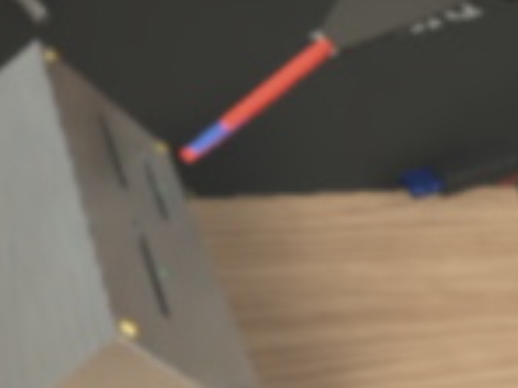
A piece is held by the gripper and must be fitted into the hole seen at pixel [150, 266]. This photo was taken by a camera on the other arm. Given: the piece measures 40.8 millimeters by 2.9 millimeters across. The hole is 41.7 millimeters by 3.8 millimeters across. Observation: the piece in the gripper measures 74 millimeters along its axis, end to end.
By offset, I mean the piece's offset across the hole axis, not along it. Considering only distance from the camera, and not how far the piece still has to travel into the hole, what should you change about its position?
Move it closer to the camera

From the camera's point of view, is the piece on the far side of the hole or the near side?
The far side

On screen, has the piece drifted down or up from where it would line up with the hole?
Up

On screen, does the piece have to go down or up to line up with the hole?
Down

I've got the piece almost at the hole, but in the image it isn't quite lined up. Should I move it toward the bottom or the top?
bottom

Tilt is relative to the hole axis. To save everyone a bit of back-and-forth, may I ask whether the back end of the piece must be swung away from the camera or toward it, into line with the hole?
Away
